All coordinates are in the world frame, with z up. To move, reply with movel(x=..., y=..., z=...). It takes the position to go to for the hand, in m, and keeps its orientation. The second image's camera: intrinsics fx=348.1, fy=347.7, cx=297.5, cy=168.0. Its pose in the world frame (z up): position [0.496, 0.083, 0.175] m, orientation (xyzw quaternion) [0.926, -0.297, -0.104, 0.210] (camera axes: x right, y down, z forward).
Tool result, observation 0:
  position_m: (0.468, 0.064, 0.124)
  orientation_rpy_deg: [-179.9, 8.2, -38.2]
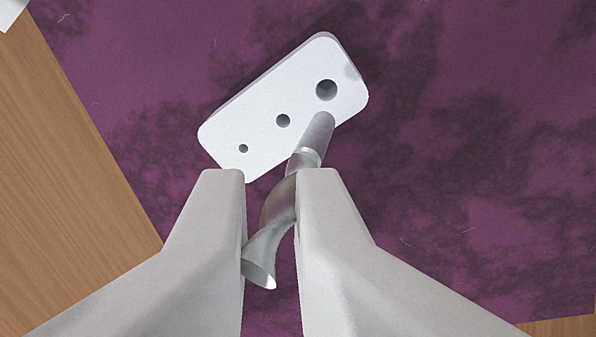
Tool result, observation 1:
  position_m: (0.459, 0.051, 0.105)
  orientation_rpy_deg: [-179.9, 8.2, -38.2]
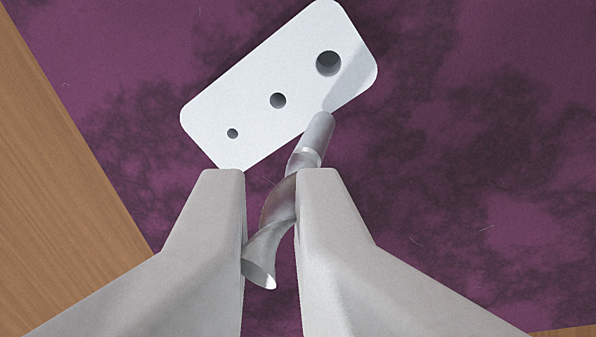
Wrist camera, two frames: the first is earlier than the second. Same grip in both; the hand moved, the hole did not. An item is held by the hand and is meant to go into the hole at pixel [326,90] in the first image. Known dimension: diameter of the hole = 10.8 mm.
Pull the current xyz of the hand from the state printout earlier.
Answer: (0.459, 0.051, 0.105)

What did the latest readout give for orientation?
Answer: [-179.9, 8.2, -38.2]

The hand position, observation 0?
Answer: (0.468, 0.064, 0.124)
